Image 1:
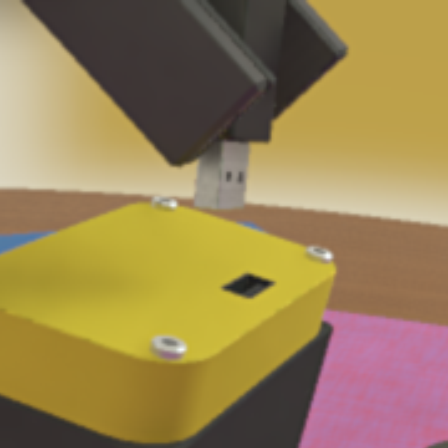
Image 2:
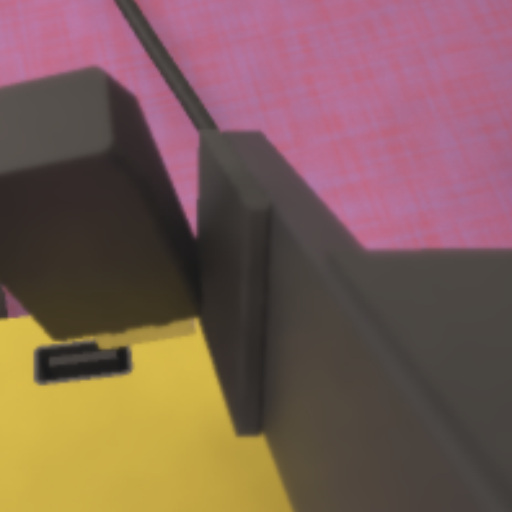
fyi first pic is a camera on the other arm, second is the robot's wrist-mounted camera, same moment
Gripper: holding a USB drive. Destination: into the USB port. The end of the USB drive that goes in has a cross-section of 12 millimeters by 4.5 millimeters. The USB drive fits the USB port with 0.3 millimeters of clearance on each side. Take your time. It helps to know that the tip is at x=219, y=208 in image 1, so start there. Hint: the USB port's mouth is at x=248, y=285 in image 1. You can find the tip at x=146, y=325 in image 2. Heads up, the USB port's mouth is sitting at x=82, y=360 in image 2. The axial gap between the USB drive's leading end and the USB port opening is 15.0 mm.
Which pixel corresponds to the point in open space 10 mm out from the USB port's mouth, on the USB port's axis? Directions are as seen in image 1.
x=261, y=234
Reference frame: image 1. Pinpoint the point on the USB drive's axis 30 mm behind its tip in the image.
x=236, y=37
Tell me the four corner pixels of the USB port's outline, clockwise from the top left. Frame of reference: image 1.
x=222, y=288, x=248, y=273, x=273, y=282, x=248, y=298
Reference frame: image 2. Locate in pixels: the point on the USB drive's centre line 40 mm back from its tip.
x=52, y=177
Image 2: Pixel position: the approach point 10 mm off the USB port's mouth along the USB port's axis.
x=72, y=320
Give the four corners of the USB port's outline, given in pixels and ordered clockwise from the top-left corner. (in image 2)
x=37, y=349, x=125, y=339, x=129, y=371, x=38, y=382
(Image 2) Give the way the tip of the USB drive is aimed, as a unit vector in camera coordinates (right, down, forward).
[0.27, 0.46, 0.85]
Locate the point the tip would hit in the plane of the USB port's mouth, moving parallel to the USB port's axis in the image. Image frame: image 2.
x=156, y=386
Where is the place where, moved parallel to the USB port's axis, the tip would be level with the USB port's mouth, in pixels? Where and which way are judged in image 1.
x=200, y=288
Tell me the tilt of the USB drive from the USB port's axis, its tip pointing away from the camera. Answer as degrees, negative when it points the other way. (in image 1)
-12
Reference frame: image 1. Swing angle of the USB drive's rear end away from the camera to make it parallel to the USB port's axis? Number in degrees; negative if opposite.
-12
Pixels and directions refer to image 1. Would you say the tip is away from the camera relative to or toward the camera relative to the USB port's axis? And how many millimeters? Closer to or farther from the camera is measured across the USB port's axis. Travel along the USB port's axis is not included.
toward, 7.5 mm
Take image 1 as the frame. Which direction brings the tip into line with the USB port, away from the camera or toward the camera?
away
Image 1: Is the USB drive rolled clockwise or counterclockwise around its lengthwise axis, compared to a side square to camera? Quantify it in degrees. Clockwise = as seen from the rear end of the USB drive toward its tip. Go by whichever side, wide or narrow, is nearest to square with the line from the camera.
clockwise, 23°
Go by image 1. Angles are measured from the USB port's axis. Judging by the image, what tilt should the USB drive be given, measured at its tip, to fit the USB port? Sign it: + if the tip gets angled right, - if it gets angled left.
-8°
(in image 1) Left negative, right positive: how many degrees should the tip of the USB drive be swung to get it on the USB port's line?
-8°
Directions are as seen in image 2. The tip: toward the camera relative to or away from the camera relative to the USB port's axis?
toward
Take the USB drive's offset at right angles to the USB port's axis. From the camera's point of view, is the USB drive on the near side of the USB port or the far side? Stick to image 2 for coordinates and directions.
The near side.
